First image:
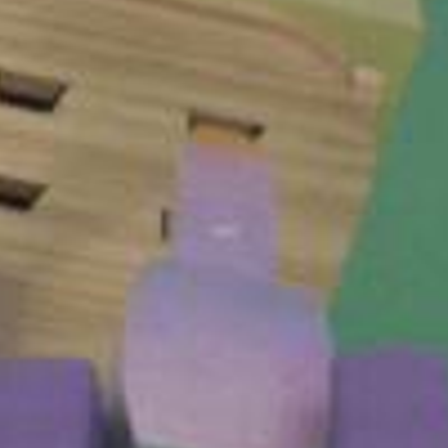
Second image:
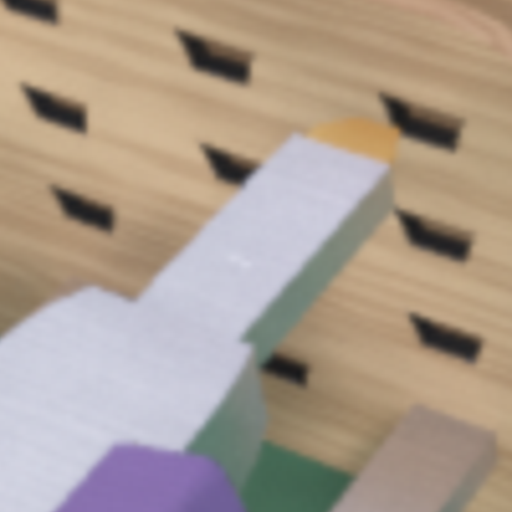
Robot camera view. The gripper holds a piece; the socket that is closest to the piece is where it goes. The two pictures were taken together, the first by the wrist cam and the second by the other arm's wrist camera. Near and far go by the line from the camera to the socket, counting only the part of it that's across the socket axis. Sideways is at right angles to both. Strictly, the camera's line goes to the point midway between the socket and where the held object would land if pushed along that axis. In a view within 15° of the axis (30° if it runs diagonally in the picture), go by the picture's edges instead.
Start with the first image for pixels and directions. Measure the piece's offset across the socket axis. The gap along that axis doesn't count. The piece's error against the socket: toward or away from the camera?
Toward

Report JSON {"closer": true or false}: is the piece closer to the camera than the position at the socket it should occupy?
{"closer": true}

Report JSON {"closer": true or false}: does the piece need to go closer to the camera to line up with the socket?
{"closer": false}
